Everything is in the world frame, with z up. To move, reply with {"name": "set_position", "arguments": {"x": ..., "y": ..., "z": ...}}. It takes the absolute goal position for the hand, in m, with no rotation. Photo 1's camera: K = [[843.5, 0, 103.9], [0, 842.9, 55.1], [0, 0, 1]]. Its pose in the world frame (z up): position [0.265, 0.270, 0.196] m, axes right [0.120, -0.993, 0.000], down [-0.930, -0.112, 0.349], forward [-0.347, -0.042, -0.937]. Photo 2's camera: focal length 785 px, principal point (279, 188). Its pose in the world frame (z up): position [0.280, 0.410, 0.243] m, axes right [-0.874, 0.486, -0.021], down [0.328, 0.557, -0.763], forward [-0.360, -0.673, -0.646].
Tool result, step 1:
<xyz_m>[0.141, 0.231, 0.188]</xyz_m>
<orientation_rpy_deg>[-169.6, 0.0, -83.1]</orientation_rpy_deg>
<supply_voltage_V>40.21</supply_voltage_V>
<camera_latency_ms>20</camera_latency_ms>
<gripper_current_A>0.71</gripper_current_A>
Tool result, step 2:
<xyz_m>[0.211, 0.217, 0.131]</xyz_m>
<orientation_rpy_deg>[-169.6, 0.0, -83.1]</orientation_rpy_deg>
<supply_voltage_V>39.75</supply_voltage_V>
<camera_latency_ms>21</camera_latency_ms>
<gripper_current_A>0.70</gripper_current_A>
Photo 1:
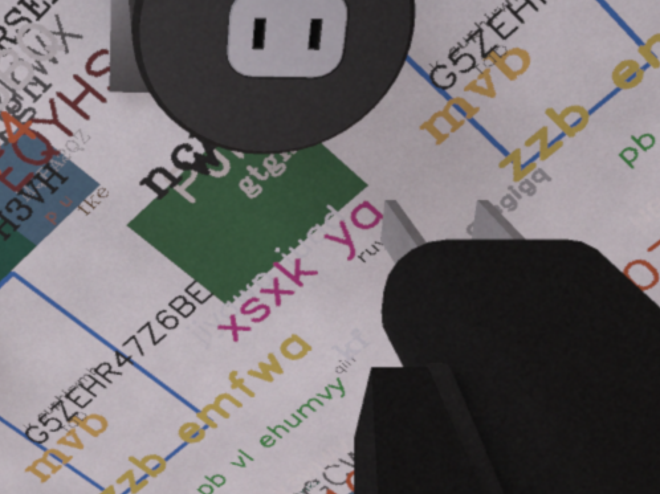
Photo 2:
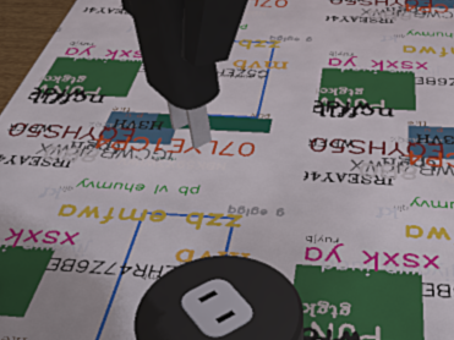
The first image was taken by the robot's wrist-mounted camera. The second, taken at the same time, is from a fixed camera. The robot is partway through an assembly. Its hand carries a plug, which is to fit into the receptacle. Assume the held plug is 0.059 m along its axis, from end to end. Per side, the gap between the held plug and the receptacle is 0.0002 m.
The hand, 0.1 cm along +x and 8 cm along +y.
{"name": "set_position", "arguments": {"x": 0.212, "y": 0.297, "z": 0.131}}

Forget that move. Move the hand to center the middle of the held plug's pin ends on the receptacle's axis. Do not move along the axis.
{"name": "set_position", "arguments": {"x": 0.211, "y": 0.221, "z": 0.131}}
